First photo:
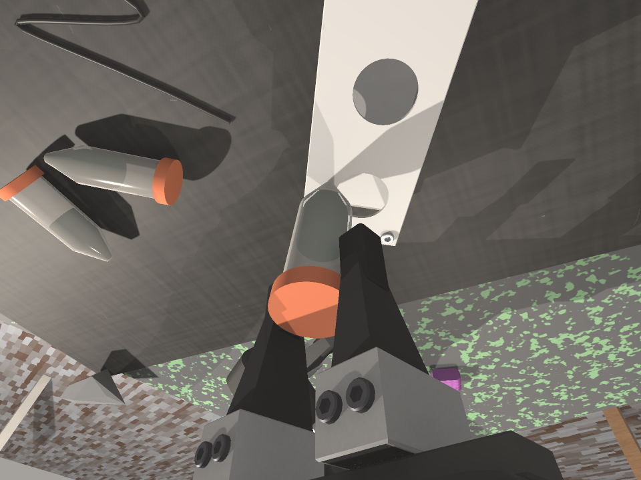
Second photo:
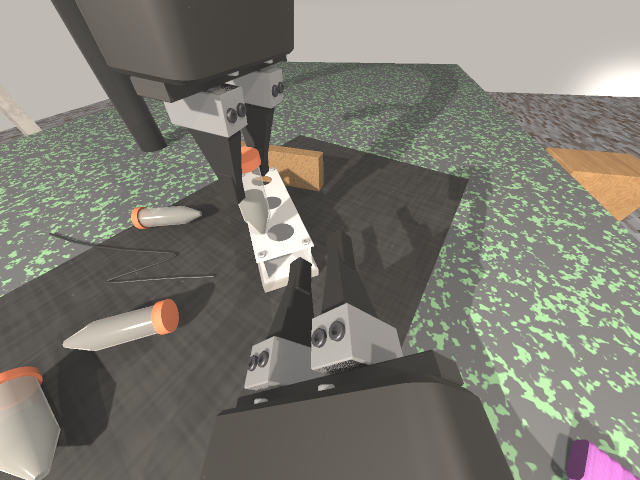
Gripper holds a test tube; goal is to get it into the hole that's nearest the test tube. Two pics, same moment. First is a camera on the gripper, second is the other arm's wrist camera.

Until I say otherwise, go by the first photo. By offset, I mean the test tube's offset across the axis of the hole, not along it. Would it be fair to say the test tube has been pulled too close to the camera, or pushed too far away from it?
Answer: pulled
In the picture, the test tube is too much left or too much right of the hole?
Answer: Too much left
